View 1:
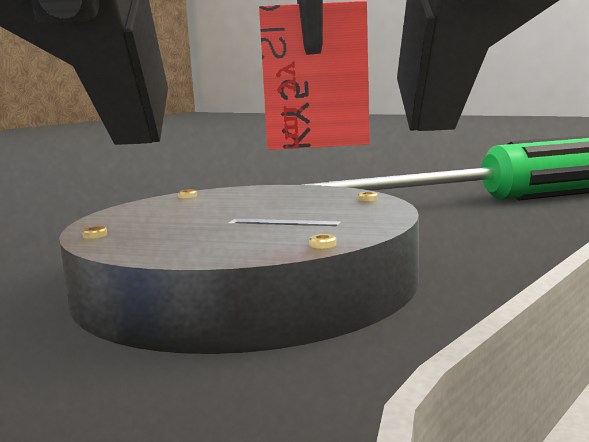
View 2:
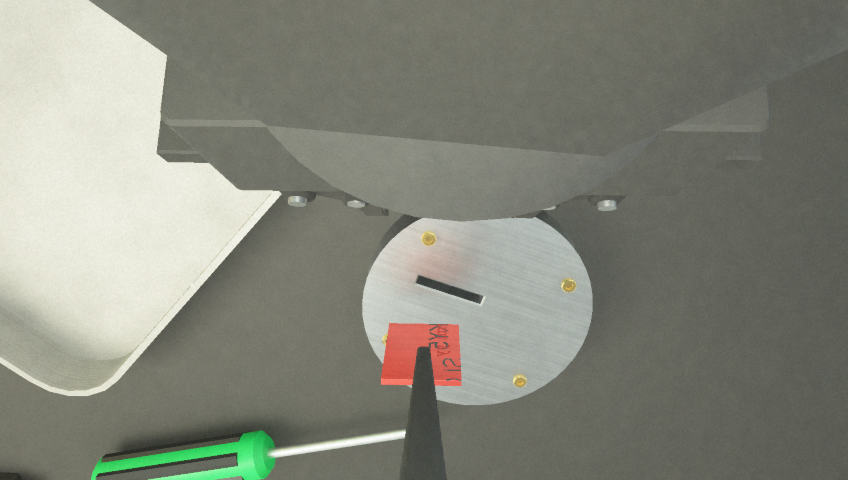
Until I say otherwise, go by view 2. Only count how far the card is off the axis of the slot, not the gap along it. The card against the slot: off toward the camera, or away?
away

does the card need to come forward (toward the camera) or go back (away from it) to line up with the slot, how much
forward, 5.1 mm

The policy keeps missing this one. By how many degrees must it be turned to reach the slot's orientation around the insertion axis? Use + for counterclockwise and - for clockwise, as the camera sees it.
-19°

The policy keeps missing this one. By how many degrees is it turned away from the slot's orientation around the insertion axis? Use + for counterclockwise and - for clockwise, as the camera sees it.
19°

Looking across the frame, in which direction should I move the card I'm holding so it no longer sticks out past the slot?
To the right.

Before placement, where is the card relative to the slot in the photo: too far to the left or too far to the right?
It's too far to the left.

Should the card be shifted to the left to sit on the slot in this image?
No
